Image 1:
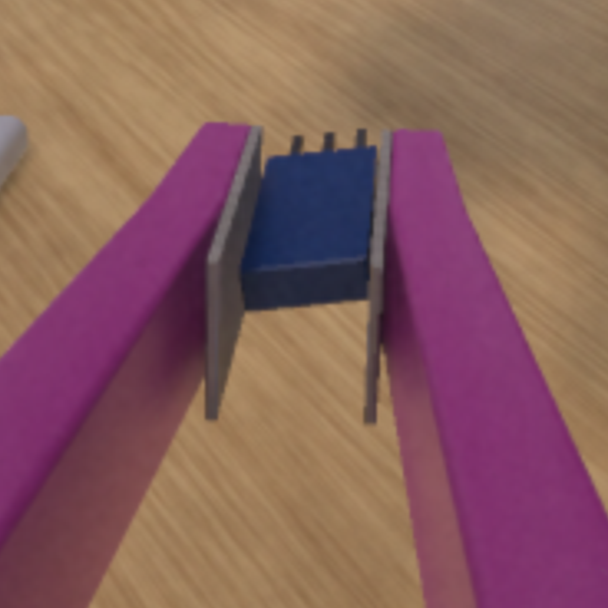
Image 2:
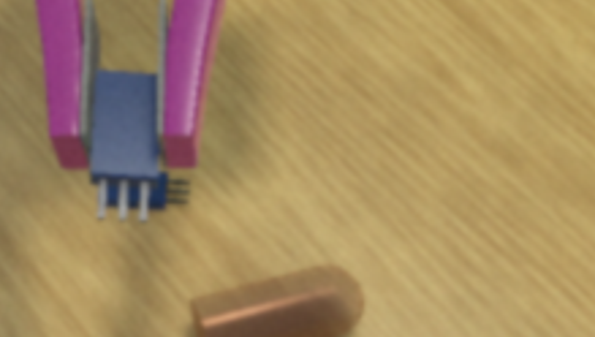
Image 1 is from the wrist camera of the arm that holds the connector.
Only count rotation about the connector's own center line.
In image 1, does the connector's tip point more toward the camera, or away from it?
Away
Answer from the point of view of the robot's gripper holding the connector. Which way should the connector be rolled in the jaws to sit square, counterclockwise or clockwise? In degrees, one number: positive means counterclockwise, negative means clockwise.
-9
